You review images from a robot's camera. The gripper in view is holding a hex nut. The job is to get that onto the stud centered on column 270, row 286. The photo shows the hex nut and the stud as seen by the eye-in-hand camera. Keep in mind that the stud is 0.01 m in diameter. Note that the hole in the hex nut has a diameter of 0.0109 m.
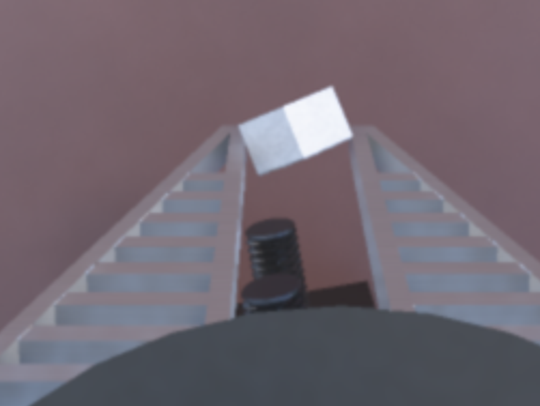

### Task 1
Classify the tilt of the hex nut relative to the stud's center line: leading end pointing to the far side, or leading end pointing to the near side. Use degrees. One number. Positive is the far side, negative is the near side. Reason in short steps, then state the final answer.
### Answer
If it were straight, the hex nut would be seen about 75° from end-on
It's seen about 86° from end-on
Its rear end leans 86 - 75 = 11° to the far side, so its leading end points to the near side
Final answer: -11

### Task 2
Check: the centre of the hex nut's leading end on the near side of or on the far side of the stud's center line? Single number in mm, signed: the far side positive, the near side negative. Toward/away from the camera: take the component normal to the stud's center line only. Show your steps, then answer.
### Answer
Leading end at (306,154), stud at (270,286)
Gap along the axis ≈ 17.7 mm
Pushed straight on, it lands at (325,258)
Its miss has a component of 17.6 px to the far side
Scale that way ≈ 2.52 px/mm
Offset = 17.6 / 2.52 = 7.0 mm
Final answer: 7.0

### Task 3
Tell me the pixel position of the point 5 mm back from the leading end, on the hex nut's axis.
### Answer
(294,125)

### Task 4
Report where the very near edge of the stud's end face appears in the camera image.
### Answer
(271,299)

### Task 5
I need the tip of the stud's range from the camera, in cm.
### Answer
14.1 cm

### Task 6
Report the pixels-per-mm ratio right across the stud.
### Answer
6.4

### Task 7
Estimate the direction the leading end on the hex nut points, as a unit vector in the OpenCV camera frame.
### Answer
[0.38, 0.92, -0.13]

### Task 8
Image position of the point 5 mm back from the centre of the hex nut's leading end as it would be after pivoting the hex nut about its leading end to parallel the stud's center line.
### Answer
(301,124)
